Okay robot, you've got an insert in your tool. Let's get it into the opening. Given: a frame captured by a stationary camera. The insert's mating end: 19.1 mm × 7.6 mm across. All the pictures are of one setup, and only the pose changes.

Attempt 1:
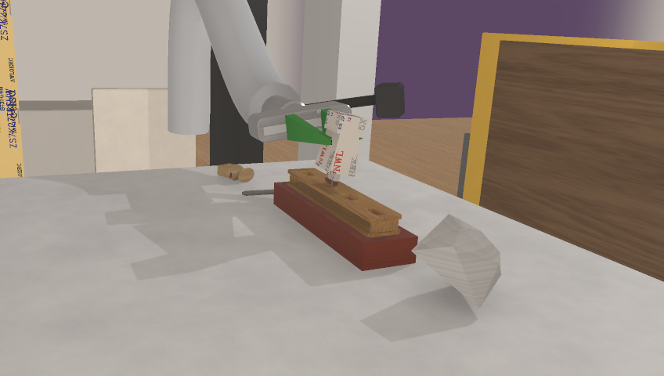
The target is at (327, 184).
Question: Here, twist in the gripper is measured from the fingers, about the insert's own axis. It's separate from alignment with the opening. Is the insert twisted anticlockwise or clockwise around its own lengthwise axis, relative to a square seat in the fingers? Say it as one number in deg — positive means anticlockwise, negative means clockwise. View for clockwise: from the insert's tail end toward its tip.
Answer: 0
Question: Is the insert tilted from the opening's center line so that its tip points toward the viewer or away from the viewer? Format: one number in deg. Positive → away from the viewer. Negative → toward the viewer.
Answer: -4

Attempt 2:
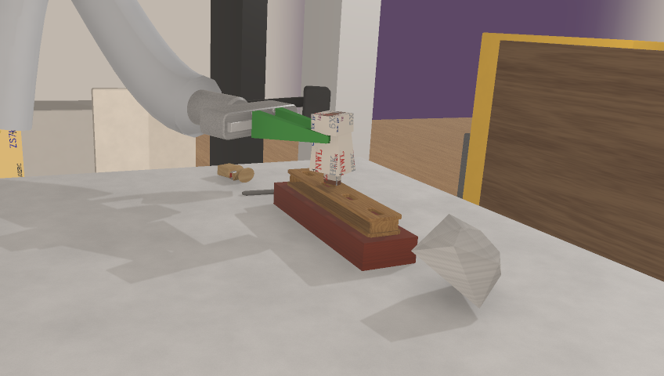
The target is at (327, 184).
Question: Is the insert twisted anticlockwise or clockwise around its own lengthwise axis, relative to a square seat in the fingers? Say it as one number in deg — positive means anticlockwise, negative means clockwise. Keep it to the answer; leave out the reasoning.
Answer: 0
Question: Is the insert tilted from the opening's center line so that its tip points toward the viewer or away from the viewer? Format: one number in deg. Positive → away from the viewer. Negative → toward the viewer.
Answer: 2

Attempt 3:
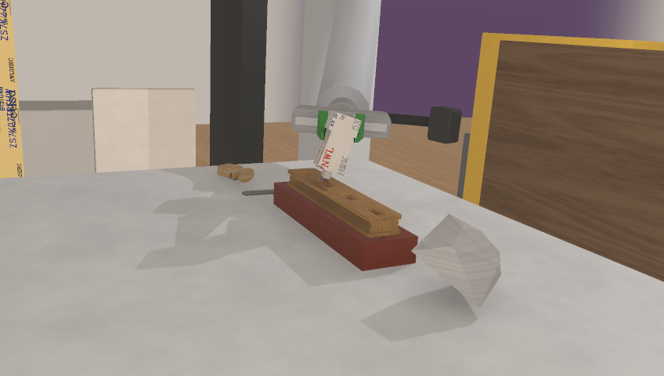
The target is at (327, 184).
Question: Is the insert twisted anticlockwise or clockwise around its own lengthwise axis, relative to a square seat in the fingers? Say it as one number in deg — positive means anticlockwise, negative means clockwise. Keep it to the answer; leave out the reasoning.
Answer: 10
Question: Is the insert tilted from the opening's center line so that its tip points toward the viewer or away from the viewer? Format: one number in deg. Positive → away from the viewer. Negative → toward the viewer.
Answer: -7

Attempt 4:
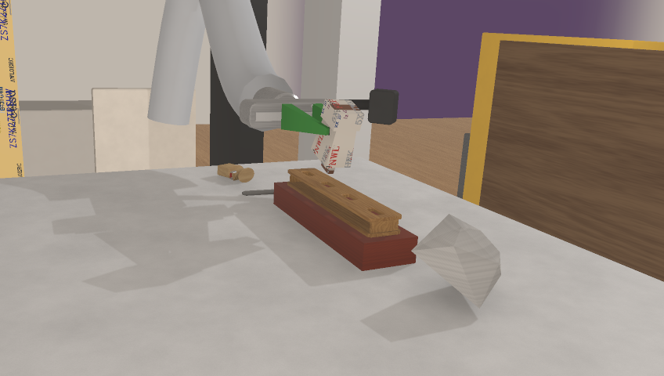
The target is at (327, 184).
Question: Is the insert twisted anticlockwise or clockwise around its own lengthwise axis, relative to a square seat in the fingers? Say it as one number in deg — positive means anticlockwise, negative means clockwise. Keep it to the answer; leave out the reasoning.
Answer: 0
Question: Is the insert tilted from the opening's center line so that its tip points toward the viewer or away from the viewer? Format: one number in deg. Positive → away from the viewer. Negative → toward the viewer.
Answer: 16

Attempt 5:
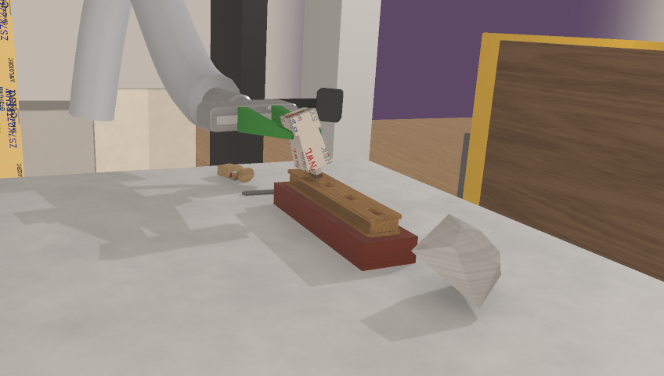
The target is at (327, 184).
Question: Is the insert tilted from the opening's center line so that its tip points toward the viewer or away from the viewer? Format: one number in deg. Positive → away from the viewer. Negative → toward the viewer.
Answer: 5

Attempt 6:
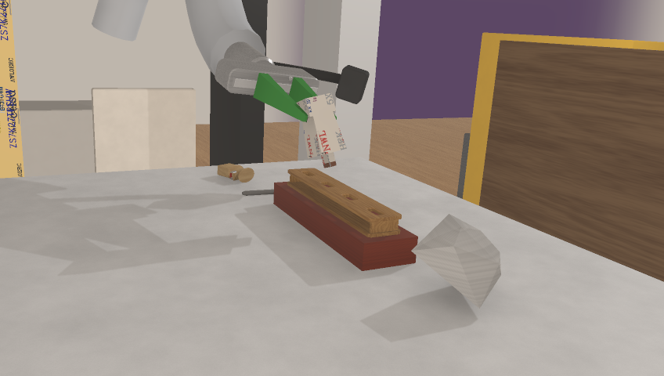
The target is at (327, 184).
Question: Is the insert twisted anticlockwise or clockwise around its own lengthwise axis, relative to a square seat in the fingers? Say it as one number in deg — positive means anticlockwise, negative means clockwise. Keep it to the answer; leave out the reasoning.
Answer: -12
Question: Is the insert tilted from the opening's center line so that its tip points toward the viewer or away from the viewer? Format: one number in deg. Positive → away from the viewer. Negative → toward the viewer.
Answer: -11

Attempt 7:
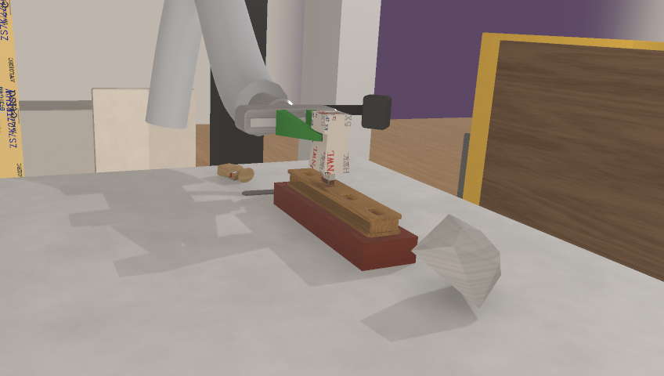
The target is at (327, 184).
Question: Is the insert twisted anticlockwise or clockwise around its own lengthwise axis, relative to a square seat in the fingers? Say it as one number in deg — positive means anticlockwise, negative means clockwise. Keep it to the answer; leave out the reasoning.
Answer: 0
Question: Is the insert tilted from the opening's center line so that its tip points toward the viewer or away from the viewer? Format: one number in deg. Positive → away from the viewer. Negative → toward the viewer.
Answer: 0

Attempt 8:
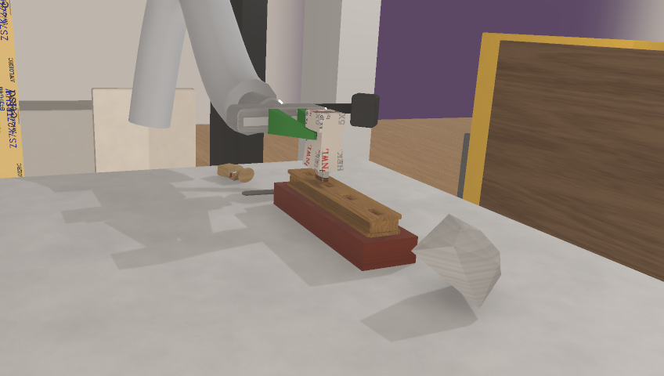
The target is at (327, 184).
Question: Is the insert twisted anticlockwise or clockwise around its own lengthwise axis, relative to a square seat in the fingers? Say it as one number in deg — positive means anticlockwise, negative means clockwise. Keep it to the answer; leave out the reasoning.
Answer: 0
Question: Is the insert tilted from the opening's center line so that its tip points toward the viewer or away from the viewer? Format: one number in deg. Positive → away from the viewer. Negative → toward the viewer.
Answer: 0
